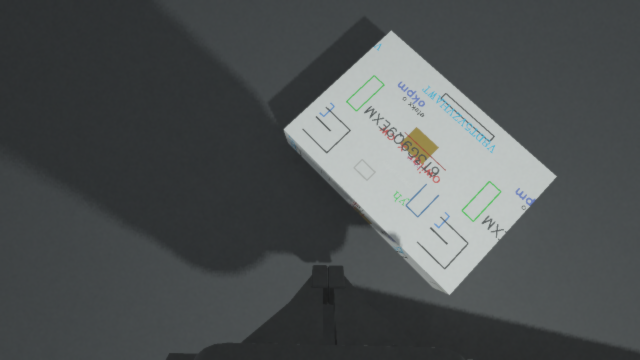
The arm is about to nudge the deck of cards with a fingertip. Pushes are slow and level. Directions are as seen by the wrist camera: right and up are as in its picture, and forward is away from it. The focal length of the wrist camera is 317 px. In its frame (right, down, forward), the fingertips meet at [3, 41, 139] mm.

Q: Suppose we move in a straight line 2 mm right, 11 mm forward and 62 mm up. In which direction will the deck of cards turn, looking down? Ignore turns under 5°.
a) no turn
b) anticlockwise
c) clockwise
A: c

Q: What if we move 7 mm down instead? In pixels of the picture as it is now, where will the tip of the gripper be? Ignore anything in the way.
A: [327, 288]
